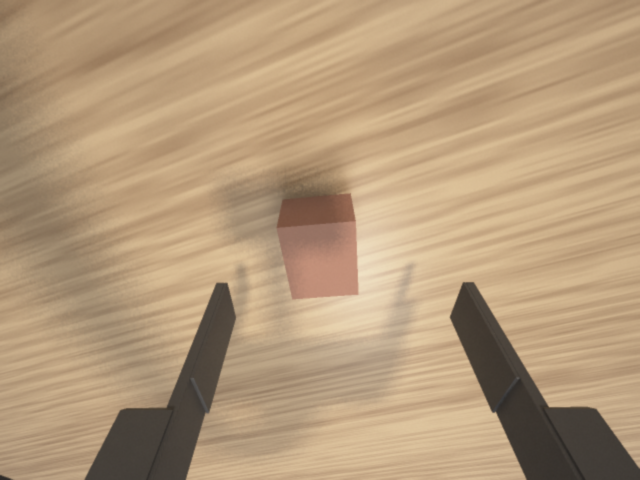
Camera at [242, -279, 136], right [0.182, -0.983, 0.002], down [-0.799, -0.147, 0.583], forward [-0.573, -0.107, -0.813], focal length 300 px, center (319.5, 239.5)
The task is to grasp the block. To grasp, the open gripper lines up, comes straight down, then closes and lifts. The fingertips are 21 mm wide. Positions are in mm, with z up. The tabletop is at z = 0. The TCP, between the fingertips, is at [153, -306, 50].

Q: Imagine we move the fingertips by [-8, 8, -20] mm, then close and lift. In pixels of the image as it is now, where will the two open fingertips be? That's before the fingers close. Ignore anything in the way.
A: [225, 278] and [417, 277]

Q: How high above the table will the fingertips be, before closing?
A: 30 mm

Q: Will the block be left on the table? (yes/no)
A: yes

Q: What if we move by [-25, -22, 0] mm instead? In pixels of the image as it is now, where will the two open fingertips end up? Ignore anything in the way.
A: [278, 342] and [475, 342]

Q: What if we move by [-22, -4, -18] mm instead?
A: [247, 305] and [430, 305]

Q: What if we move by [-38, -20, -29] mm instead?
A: [279, 312] and [440, 312]

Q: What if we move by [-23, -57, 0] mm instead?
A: [353, 348] and [546, 348]
